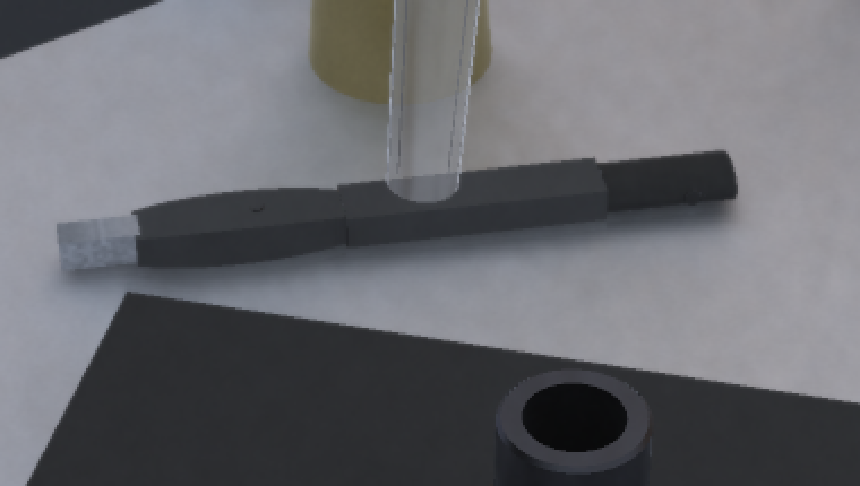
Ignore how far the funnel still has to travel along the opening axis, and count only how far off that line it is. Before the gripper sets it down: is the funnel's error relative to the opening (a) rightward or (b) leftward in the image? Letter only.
b
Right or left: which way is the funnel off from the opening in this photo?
It's off to the left.
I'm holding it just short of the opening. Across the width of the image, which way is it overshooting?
To the left.
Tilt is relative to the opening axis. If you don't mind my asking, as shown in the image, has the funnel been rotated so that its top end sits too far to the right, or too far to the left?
Its top end sits 4° too far to the right.
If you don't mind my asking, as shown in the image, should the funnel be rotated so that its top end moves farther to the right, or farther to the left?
Its top end should move 4° farther to the left.
